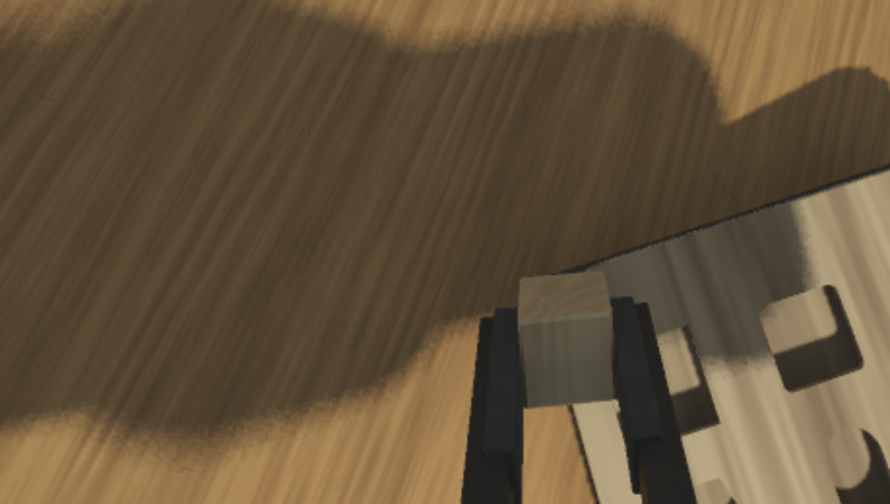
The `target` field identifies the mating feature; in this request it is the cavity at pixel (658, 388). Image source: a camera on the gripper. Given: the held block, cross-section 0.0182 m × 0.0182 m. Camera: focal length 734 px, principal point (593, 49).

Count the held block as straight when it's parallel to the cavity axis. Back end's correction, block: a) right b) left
b
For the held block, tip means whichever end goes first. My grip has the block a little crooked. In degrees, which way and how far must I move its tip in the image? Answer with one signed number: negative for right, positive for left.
-5°
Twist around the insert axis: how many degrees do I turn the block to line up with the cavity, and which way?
13°, counterclockwise
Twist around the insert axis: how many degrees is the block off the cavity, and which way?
13°, clockwise
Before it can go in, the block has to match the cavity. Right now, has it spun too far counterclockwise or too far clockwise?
clockwise
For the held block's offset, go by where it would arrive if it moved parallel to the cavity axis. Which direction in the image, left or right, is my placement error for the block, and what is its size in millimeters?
Left, 21.5 mm
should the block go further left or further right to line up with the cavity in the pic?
further right
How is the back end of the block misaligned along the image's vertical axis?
Tilted down
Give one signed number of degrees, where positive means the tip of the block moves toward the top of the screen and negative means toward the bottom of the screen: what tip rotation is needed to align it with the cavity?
-20
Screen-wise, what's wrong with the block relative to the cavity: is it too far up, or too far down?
It's too far up on the screen.
